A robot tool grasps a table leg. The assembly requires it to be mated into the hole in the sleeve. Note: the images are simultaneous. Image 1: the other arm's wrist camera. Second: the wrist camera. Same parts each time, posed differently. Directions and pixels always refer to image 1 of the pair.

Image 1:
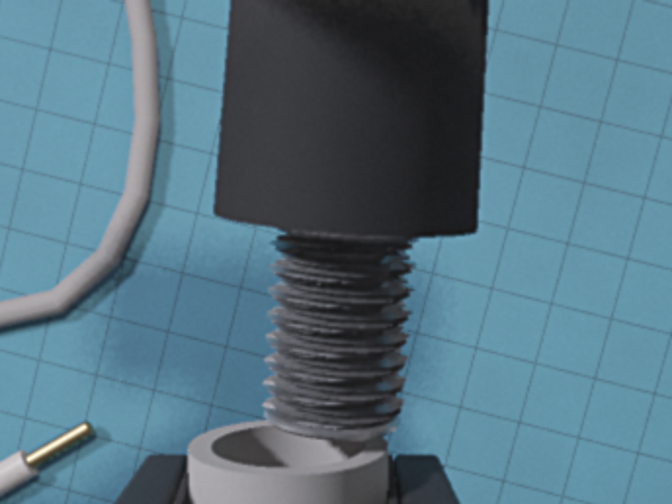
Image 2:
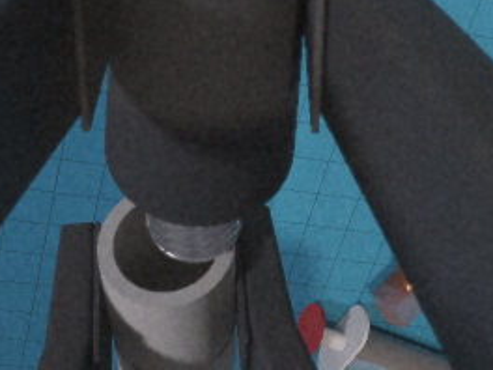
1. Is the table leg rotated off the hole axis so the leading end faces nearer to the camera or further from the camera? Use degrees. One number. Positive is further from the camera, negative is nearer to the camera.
+2
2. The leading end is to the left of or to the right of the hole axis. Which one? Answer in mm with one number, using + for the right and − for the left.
+5
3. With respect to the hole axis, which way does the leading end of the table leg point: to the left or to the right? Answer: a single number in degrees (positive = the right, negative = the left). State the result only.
-4
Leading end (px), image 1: (332, 420)
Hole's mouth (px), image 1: (288, 444)

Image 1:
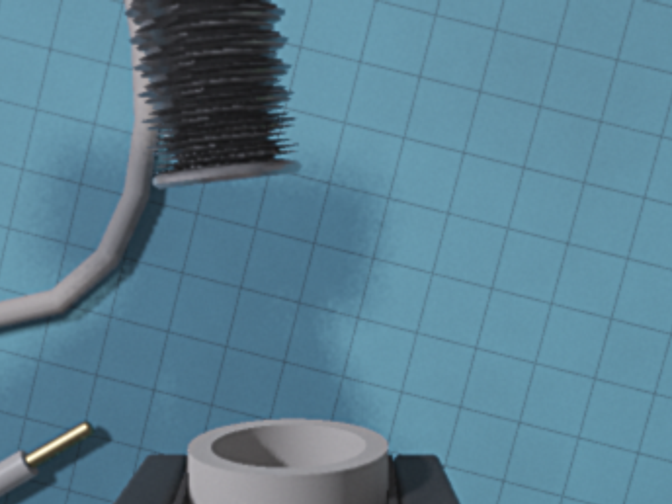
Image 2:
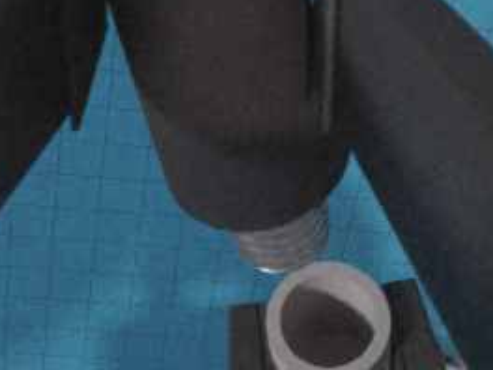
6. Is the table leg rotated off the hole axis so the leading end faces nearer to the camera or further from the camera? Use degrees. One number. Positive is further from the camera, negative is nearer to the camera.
-2
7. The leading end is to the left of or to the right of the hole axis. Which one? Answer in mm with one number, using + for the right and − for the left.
-6
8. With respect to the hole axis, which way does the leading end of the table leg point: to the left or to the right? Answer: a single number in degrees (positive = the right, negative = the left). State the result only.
+6
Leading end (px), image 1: (228, 180)
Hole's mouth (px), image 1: (288, 444)

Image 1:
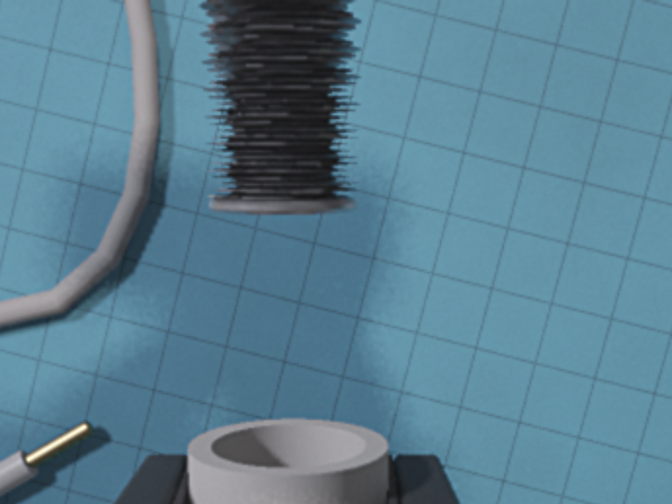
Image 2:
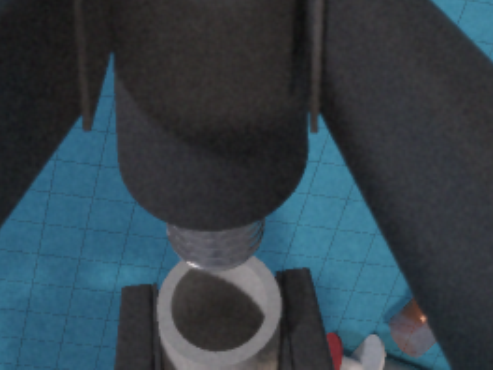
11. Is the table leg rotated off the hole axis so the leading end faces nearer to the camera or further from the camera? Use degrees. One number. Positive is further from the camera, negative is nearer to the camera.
0
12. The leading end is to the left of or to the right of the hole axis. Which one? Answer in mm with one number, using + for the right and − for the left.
0
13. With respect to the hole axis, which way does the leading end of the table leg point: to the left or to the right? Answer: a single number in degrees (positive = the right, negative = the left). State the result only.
0
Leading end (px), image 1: (284, 210)
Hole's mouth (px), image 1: (288, 444)

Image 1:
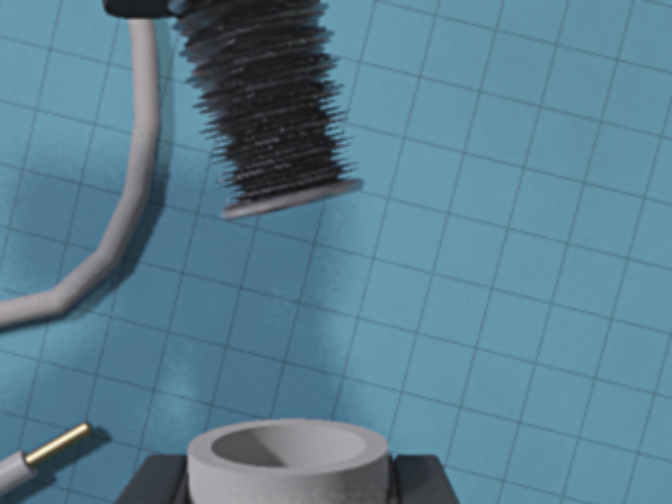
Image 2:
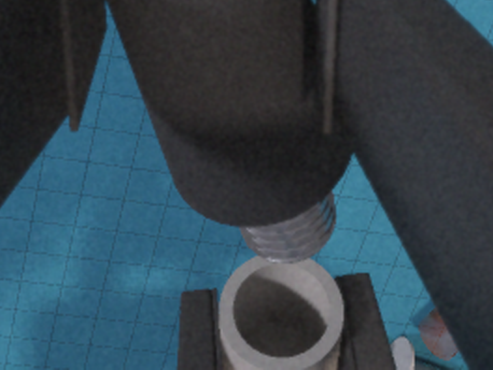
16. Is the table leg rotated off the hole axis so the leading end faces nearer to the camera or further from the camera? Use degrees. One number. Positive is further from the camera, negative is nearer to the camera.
-1
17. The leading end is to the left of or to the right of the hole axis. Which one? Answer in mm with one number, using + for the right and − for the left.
+1
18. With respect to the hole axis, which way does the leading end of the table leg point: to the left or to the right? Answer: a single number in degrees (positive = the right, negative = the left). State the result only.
+13
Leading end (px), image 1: (294, 205)
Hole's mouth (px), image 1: (288, 444)

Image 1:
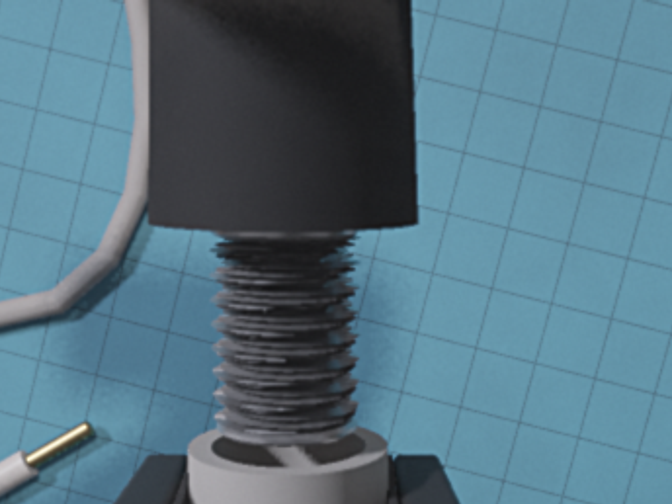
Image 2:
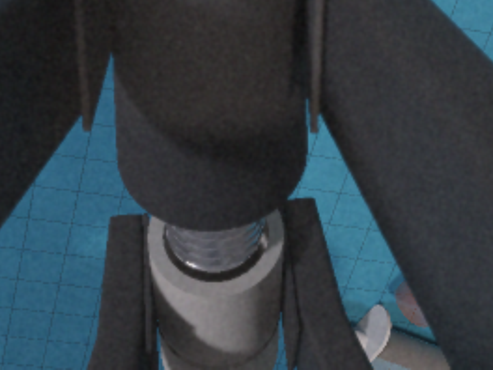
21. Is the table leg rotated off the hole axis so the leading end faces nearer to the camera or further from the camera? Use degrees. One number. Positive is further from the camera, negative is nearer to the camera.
0
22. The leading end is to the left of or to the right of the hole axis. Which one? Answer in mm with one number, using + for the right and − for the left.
0
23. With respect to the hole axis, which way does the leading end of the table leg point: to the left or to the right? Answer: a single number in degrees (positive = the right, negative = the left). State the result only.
0
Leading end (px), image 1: (287, 428)
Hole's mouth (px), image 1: (288, 444)
